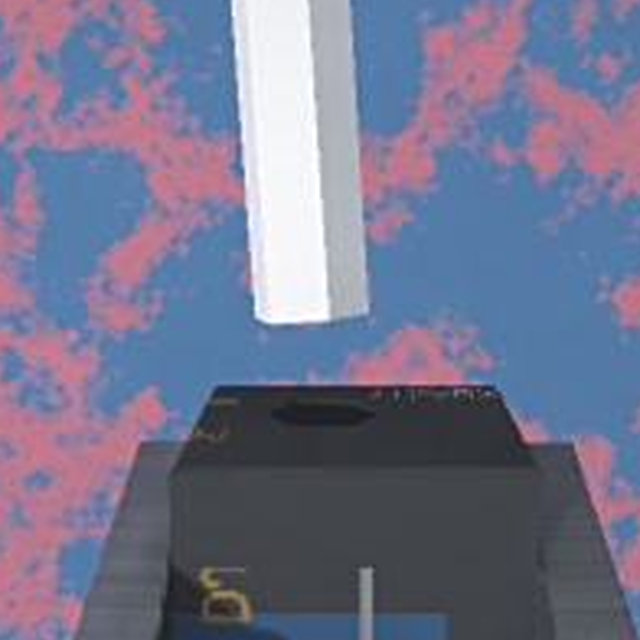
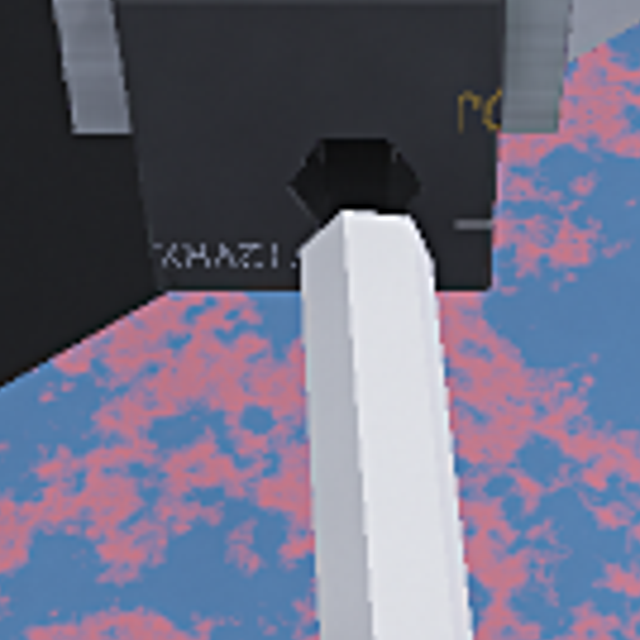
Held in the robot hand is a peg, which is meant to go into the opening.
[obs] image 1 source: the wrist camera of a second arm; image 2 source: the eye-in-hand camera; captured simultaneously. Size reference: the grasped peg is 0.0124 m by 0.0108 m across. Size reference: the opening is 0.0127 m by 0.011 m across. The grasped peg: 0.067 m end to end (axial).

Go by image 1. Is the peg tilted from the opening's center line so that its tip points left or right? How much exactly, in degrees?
3° right
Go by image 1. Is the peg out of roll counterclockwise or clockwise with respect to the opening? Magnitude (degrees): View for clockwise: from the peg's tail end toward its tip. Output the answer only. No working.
11° clockwise
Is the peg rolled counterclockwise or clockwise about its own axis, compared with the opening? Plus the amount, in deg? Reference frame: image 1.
11° clockwise
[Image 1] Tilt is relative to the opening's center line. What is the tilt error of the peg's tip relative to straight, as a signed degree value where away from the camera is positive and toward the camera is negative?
-4°
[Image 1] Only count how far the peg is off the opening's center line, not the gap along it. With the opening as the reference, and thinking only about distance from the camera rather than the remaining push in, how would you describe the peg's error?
Closer to the camera than the target
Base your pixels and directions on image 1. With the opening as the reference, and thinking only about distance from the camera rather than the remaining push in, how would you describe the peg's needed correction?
Further from the camera
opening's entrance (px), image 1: (322, 412)
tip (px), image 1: (311, 317)
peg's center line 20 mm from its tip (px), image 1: (298, 126)
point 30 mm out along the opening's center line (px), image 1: (321, 131)
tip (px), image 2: (366, 254)
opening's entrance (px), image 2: (355, 188)
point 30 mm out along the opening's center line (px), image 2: (352, 416)
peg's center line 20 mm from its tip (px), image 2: (379, 424)
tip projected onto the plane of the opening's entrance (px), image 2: (366, 179)
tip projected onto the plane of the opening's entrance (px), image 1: (312, 414)
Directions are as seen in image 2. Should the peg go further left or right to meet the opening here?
left
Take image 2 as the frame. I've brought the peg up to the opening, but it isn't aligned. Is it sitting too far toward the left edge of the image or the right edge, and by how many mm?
The right edge, 1 mm
